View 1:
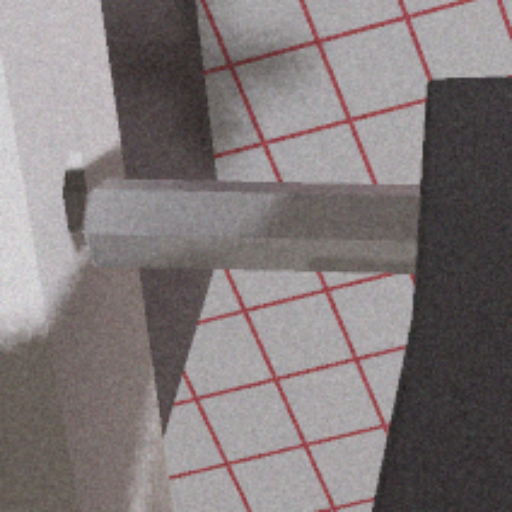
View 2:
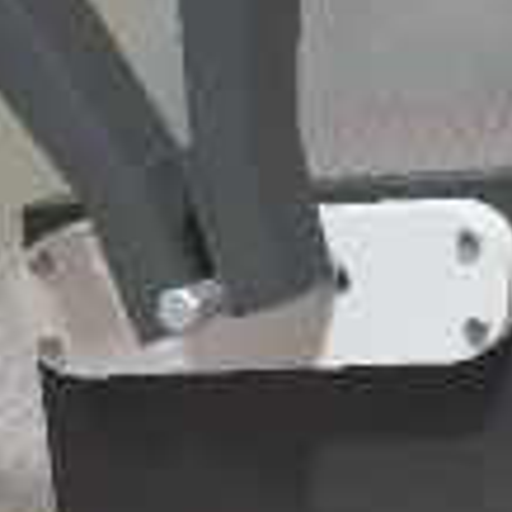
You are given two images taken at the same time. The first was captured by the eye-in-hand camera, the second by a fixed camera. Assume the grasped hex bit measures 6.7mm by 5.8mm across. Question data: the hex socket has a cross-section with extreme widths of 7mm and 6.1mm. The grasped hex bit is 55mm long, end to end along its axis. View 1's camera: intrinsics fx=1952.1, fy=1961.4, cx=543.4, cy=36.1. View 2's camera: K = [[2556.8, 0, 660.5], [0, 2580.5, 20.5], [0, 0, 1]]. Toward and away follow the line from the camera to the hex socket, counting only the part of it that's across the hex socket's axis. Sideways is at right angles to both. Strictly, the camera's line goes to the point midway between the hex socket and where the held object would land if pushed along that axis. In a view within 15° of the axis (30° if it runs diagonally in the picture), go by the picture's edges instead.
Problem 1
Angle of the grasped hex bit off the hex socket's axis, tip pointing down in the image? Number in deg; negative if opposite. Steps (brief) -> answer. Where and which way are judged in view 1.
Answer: Tip at [95, 221]
20 mm back along its center line: [362, 227]
If it were straight, that would be at [364, 218]
The difference has a component of 9.7 px down in the image
At about 13.7 px/mm, that's 9.7 / 13.7 = 0.7 mm
Its tail end leans asin(0.7 / 20) = 2° that way, so its tip points up in the image
So: -2
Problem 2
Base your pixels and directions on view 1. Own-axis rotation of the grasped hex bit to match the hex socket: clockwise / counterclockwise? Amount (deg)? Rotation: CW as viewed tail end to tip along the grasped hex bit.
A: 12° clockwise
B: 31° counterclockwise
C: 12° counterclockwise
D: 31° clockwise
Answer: A
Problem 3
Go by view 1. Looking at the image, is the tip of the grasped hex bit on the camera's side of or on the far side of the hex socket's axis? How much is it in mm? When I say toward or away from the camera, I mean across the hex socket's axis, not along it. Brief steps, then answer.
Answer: View 1: tip at [95, 221], hex socket at [74, 191]
View 2: tip at [322, 261], hex socket at [332, 281]
Let g be the gap along the axis, d the offset away from view 1's camera, and s the offset downward in view 1
s ≈ 2.3 mm
In view 1 it looks 1.5 mm out along the axis: 0.97 g + 0.26 d = 1.5
In view 2 it looks -0.1 mm out along the axis: 0.42 g + 0.75 d + 0.52 s = -0.1
Solving: g = 2.4 mm, d = -3.1 mm
So: camera's side, 3.1 mm
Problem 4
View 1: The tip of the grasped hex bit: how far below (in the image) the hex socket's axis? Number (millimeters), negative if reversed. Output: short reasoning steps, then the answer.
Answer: Tip at [95, 221], hex socket at [74, 191]
Gap along the axis ≈ 2.4 mm
Pushed straight in, it lands at [63, 222]
Its miss has a component of 30.8 px down in the image
Scale that way ≈ 13.43 px/mm
Offset = 30.8 / 13.43 = 2.3 mm
So: 2.3
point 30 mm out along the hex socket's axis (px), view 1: [469, 185]
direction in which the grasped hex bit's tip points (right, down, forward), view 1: [-1.00, -0.01, 0.08]
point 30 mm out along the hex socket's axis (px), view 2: [260, 320]
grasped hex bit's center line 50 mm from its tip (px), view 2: [190, 306]
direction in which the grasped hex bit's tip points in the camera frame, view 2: [0.26, -0.04, 0.97]
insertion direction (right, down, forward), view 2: [0.25, -0.10, 0.96]
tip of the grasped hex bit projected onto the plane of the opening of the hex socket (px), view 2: [328, 258]
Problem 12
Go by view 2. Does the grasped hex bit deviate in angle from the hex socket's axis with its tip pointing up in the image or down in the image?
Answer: down
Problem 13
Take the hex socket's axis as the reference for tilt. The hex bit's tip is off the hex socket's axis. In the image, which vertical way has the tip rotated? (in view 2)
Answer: Down
